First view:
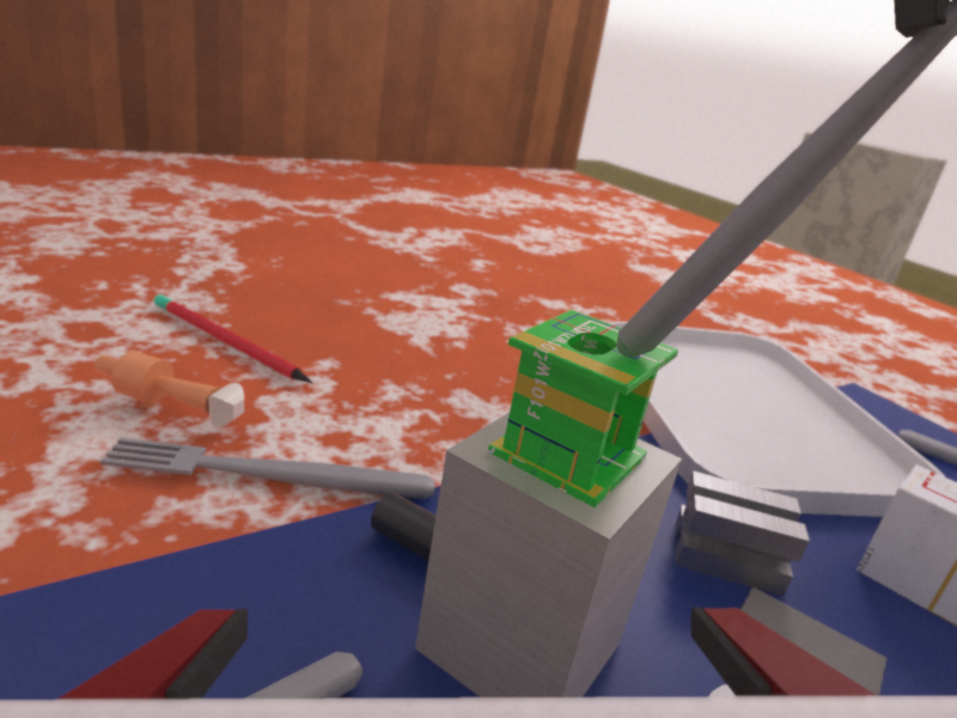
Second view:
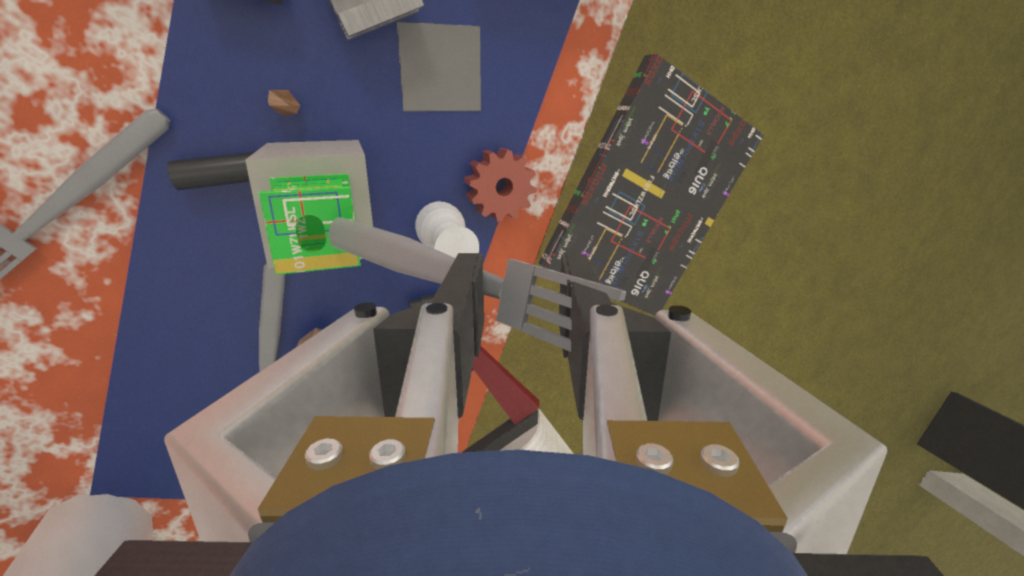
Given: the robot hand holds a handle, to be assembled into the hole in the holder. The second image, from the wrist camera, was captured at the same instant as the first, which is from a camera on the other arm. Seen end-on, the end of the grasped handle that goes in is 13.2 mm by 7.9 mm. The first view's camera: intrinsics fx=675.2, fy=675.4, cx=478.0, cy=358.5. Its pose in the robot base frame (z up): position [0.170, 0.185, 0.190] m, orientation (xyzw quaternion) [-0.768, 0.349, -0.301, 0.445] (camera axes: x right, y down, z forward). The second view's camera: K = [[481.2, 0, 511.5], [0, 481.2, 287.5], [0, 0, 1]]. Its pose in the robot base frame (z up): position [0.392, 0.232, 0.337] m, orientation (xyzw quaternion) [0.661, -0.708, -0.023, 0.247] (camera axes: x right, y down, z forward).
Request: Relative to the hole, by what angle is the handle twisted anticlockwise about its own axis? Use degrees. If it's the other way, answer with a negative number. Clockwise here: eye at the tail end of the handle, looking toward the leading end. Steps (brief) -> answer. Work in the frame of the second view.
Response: Across its leading end, its midline runs from (333, 240) to (336, 222)
Matched to the hole, that would run from (336, 239) to (333, 222)
So it's rolled about 18° clockwise
Final answer: -18
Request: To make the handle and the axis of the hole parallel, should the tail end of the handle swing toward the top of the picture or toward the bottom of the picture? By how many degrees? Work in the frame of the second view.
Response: 2 degrees down
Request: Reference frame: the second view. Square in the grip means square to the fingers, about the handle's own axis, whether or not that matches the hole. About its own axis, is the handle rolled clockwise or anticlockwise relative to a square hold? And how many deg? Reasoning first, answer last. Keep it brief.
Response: Across its leading end, its midline runs from (333, 240) to (336, 222)
Square in the fingers, that would run from (335, 240) to (333, 222)
So it's rolled about 16° clockwise
Final answer: 16 degrees clockwise
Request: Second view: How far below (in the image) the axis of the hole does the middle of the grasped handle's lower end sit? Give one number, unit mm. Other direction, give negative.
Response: -0.9
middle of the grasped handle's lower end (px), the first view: (626, 350)
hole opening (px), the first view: (592, 343)
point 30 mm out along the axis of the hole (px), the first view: (618, 239)
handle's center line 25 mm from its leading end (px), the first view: (690, 285)
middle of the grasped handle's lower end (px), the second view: (334, 231)
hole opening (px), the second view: (311, 234)
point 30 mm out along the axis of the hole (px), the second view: (307, 255)
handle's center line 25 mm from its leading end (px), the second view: (364, 241)
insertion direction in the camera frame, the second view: [-0.32, -0.36, 0.88]
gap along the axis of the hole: 1.5 mm
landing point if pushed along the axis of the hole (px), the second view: (334, 230)
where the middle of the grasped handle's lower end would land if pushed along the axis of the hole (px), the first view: (625, 355)
